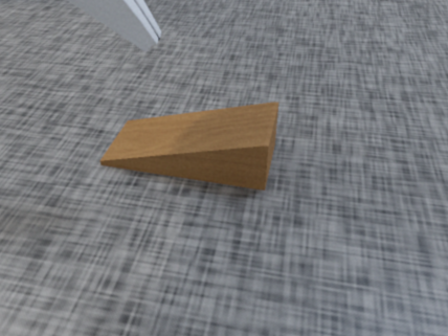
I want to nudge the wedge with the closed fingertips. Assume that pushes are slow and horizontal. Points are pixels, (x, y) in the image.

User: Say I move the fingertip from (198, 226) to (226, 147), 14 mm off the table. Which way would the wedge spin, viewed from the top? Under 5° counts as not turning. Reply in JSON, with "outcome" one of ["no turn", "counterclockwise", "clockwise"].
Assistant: {"outcome": "counterclockwise"}
